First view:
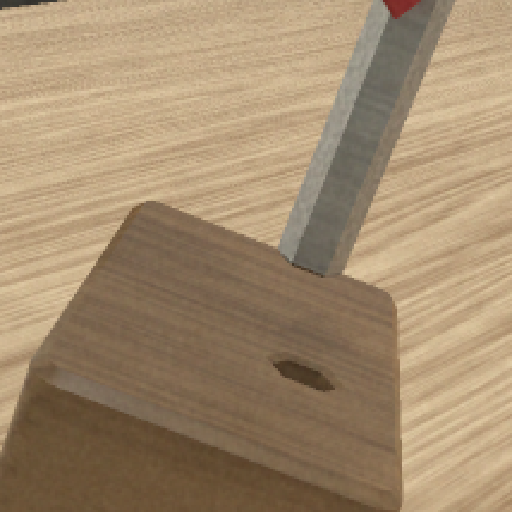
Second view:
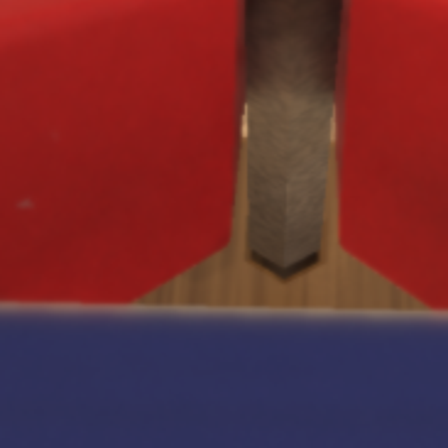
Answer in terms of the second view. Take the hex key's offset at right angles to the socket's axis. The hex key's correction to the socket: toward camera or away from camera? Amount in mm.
Away from camera, 5 mm.
